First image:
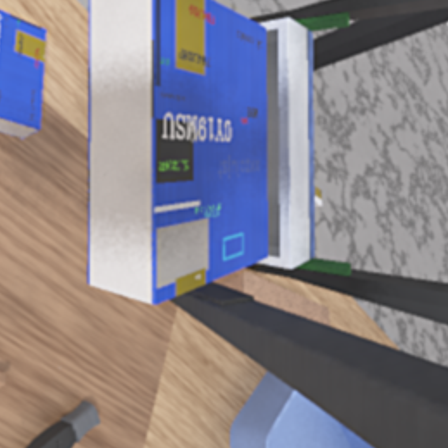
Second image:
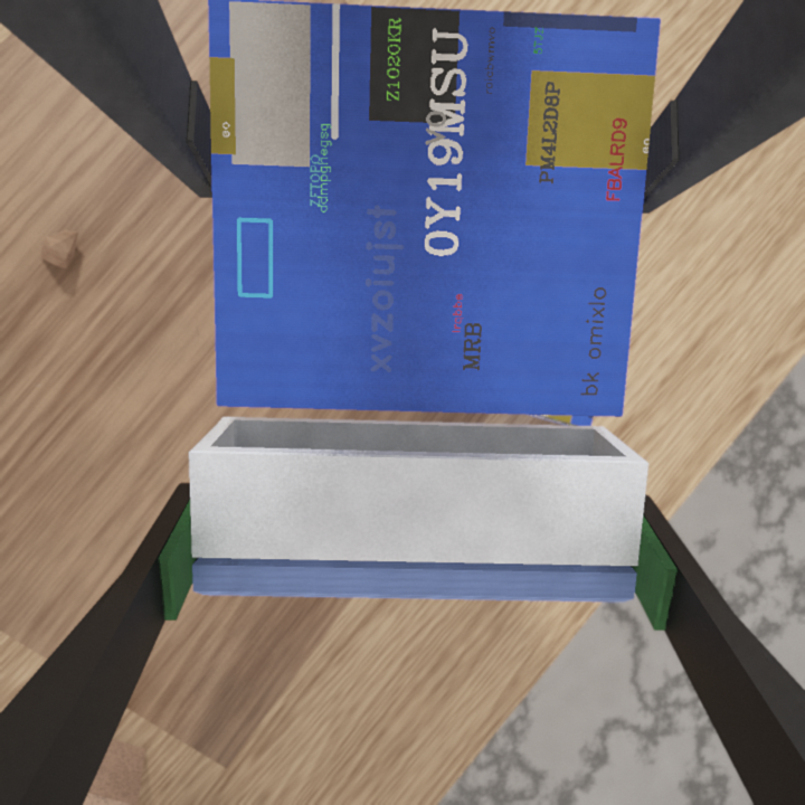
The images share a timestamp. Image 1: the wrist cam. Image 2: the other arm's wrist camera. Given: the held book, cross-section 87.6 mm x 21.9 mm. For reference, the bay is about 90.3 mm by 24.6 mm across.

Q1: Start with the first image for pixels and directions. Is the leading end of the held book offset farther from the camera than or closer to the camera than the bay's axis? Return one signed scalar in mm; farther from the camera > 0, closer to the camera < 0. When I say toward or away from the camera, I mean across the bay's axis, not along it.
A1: 0.0
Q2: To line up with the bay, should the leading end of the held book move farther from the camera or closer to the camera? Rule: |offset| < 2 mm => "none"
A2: none
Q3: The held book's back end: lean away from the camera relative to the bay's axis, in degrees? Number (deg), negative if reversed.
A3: 0
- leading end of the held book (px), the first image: x=236, y=142
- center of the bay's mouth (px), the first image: x=245, y=142
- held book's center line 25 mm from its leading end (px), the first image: x=208, y=140
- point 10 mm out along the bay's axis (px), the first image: x=235, y=141
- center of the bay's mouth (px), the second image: x=417, y=437
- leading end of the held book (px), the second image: x=419, y=401
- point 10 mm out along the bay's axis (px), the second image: x=419, y=395
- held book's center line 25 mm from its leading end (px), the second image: x=423, y=292
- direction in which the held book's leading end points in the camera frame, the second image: [-0.03, 0.98, 0.20]
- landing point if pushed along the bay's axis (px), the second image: x=417, y=437
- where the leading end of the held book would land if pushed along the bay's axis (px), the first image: x=245, y=142
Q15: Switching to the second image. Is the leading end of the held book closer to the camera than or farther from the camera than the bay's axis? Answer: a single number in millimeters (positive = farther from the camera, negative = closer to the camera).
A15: 0.0
